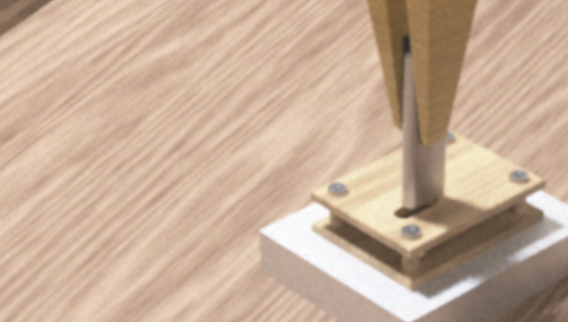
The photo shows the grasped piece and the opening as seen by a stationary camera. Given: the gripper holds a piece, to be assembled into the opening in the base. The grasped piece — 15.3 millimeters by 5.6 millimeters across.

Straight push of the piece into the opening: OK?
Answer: No. Shift the piece 1.9 mm left and 1.4 mm towards the camera. Then slide it straight in.
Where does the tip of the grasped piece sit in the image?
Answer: (423, 200)
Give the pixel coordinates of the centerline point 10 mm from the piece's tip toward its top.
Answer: (423, 170)
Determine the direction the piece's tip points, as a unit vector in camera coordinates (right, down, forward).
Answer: [-0.02, 0.91, 0.41]
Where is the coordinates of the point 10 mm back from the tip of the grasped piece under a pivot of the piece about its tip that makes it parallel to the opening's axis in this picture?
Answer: (423, 170)
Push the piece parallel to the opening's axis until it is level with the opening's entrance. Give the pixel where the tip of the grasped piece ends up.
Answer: (423, 204)
